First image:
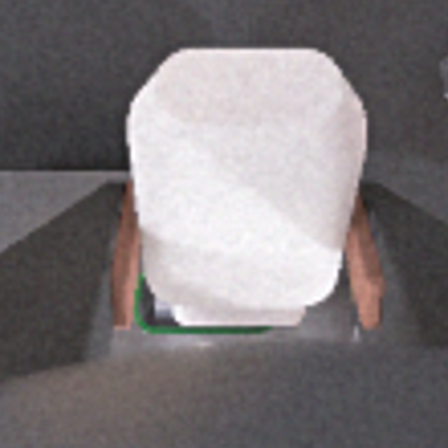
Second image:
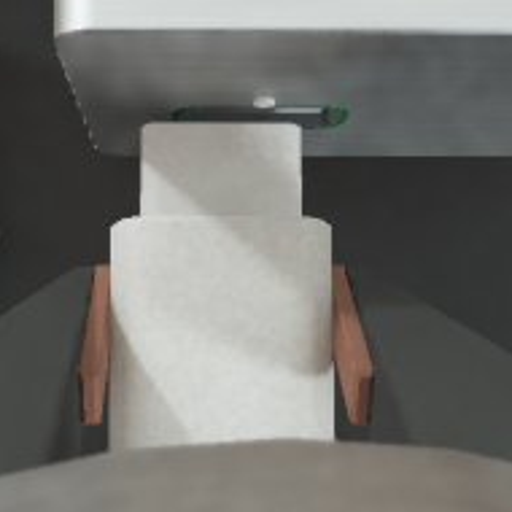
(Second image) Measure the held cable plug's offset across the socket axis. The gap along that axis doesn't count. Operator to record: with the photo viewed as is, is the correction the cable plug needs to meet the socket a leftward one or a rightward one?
Rightward
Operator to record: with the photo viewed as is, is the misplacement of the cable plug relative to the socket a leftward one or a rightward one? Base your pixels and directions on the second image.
Leftward
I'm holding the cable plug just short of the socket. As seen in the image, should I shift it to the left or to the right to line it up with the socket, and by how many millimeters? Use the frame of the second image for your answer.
To the right, 4.0 mm
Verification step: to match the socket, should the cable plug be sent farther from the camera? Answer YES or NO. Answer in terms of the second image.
YES
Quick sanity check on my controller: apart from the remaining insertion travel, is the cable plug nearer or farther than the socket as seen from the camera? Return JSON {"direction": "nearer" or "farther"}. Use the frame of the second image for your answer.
{"direction": "nearer"}
